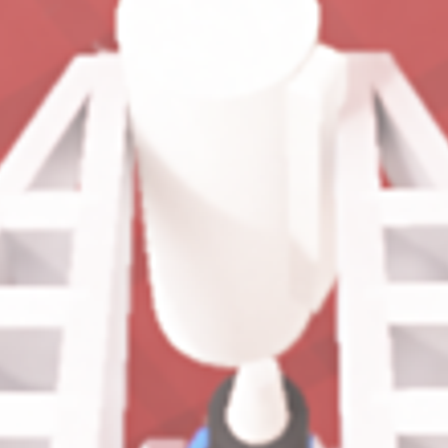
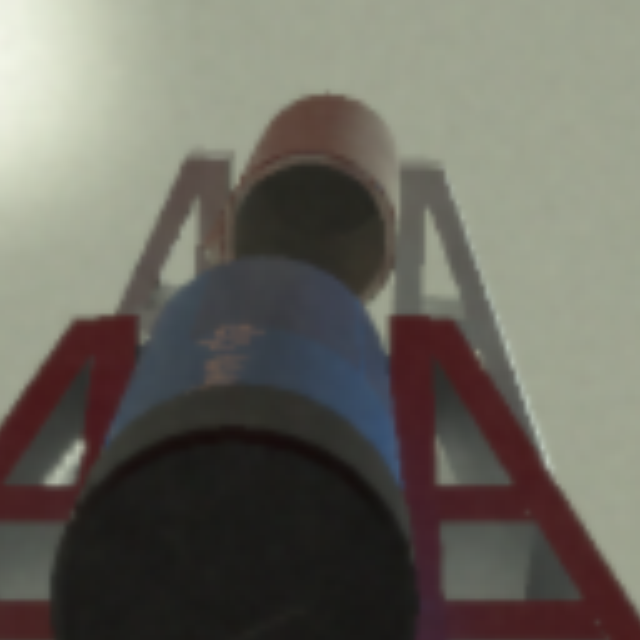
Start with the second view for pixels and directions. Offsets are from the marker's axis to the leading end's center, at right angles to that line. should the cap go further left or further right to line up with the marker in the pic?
further left
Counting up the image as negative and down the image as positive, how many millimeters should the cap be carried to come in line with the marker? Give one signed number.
+3.1 mm
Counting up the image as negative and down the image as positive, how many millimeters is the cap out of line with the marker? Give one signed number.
-3.1 mm
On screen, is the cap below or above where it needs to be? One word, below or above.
above
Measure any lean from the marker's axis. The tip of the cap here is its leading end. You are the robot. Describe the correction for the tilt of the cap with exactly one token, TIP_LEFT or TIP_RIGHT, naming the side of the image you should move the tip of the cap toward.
TIP_RIGHT
